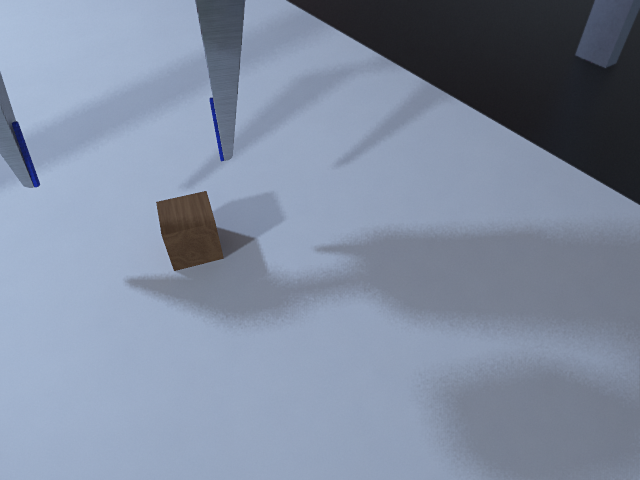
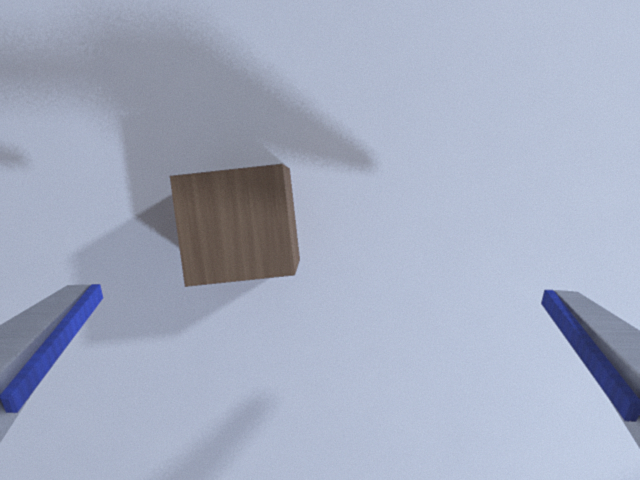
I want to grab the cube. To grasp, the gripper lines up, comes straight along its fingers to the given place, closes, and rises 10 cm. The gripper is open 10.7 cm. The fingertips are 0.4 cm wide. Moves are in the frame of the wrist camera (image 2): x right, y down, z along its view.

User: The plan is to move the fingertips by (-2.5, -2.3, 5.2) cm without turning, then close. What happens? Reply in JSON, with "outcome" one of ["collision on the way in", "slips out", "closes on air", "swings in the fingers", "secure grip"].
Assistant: {"outcome": "secure grip"}

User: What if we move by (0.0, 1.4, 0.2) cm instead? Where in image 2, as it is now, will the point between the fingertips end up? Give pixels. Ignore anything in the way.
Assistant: (321, 350)

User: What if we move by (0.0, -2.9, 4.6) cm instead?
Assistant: (321, 193)
